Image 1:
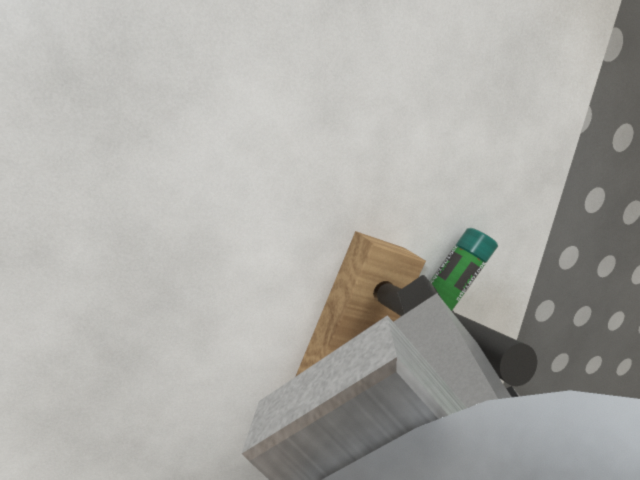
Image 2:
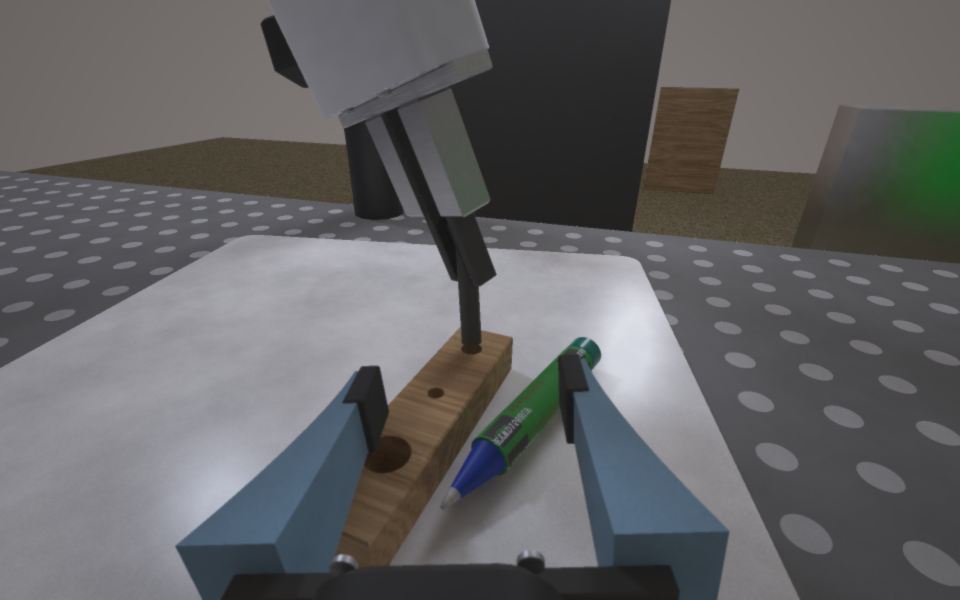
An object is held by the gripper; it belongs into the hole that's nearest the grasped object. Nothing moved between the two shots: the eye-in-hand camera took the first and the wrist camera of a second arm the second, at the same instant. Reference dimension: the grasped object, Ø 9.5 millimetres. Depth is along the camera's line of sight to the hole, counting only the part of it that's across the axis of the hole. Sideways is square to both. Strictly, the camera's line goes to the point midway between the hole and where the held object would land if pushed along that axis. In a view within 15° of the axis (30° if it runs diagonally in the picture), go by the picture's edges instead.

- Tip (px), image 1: x=387, y=294
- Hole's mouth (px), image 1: x=383, y=291
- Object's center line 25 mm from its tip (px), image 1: x=416, y=310
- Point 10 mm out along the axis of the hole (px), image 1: x=395, y=302
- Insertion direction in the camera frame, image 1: [-0.28, -0.29, 0.92]
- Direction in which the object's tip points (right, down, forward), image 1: [-0.21, -0.06, 0.98]
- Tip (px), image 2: x=471, y=342
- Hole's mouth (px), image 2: x=471, y=348
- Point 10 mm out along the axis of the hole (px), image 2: x=471, y=330
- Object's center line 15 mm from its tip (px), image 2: x=469, y=311
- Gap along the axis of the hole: 3 mm
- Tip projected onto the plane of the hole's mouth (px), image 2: x=471, y=348
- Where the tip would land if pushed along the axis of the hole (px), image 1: x=383, y=291
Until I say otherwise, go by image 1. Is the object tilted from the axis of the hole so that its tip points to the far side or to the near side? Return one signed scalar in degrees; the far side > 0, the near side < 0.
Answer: 13
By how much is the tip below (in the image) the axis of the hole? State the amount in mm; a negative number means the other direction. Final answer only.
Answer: 0
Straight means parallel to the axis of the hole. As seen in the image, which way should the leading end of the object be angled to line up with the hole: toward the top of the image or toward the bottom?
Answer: top
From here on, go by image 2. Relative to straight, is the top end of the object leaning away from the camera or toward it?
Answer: It leans 14 degrees away from the camera.
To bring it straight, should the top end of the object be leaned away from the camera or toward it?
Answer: Lean it 14 degrees toward the camera.
